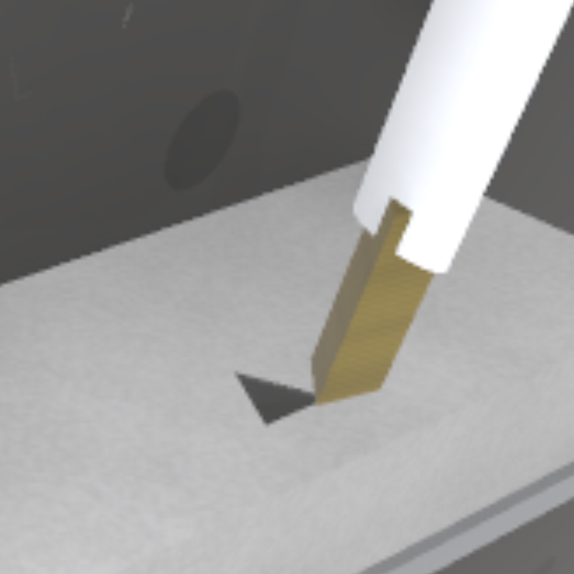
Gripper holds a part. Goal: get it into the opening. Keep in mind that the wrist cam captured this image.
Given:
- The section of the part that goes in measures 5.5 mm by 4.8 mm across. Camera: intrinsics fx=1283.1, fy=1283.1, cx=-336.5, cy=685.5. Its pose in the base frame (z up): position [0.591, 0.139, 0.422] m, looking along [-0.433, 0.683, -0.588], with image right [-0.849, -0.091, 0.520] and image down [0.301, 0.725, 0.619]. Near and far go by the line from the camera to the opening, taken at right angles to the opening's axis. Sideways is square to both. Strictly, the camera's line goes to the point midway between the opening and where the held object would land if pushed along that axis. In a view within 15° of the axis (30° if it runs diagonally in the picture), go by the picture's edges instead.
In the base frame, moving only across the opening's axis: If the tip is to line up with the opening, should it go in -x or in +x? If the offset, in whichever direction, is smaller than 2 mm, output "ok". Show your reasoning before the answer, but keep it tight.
Move right ≈ -3.6 mm, along [-0.47, -0.05, 0.88]
Move away from the camera ≈ 1.7 mm, along [-0.88, -0.09, -0.47]
x: -3.6 × -0.47 + 1.7 × -0.88 = 0.2 mm
Answer: ok
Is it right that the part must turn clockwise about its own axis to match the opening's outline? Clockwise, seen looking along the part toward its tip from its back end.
no
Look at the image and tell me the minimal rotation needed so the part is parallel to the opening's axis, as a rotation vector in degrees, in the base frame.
[2, 0, -5]
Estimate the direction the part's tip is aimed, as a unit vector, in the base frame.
[-0.19, 0.98, -0.03]
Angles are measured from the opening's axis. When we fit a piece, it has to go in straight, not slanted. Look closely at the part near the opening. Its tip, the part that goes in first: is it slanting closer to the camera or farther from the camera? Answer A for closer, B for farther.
B
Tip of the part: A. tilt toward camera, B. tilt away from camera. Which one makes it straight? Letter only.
A
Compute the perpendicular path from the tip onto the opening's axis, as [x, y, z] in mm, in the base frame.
[0.2, 0.0, -3.9]
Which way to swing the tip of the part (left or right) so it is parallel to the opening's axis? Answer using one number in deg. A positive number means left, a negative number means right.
1
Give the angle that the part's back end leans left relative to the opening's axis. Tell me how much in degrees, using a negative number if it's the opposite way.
1
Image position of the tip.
(334, 386)
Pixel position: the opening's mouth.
(276, 397)
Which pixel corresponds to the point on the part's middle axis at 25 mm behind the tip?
(479, 49)
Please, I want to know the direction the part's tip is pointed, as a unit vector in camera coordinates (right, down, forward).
[0.05, 0.63, 0.77]
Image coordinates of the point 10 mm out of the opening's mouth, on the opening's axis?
(323, 281)
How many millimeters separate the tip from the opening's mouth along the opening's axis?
3.2 mm
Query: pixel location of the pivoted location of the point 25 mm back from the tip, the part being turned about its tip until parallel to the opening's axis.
(490, 35)
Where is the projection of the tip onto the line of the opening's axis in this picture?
(290, 362)
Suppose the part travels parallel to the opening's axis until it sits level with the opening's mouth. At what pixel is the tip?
(318, 422)
